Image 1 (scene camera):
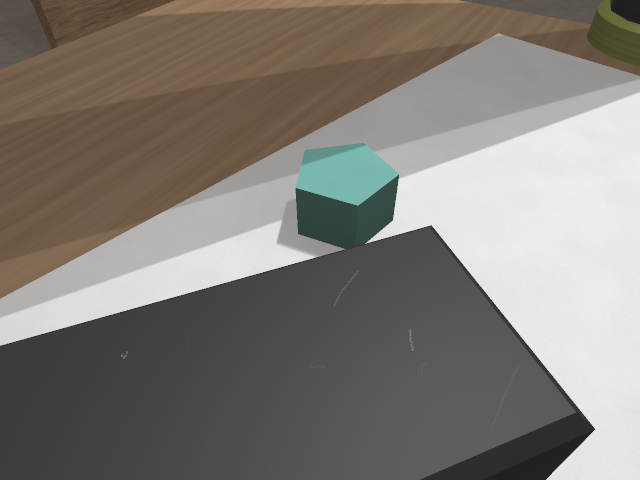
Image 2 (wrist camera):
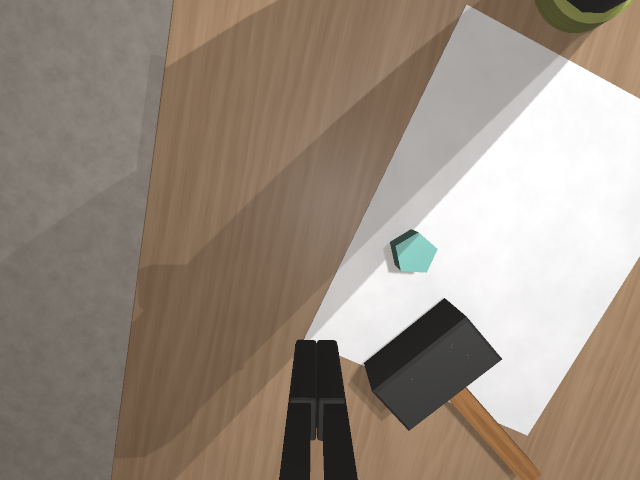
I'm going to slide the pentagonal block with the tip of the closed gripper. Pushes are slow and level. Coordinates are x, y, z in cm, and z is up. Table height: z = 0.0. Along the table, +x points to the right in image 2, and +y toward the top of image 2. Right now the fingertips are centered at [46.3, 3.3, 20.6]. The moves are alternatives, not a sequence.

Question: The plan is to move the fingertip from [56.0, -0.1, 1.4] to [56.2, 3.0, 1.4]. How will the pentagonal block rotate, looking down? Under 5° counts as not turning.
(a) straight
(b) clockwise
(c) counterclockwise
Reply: a

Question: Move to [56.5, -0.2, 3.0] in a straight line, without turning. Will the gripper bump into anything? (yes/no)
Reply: no

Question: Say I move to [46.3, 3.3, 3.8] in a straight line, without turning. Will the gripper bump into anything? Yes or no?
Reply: No
